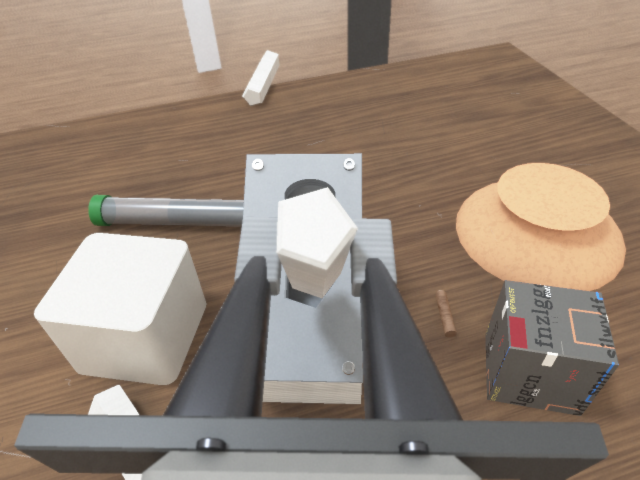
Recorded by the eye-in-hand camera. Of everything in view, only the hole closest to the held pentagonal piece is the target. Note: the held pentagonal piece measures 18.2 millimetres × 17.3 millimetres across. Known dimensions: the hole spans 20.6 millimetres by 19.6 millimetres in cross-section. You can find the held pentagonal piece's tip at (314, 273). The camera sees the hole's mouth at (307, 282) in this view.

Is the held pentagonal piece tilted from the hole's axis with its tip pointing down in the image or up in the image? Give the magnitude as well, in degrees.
Up, 2°

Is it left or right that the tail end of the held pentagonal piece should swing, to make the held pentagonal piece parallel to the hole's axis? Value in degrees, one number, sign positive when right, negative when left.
-4

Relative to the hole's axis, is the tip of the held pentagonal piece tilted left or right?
Left

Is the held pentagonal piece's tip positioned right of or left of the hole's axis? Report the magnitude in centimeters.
Right, 0.40 cm

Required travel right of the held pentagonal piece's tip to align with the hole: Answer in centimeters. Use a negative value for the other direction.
-0.40

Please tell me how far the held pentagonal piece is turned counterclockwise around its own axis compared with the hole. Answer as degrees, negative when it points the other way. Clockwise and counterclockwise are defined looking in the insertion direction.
0

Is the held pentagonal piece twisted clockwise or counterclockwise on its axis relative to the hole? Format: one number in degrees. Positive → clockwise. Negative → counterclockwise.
0
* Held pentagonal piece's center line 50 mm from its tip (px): (313, 248)
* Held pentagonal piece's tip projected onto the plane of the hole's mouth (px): (317, 282)
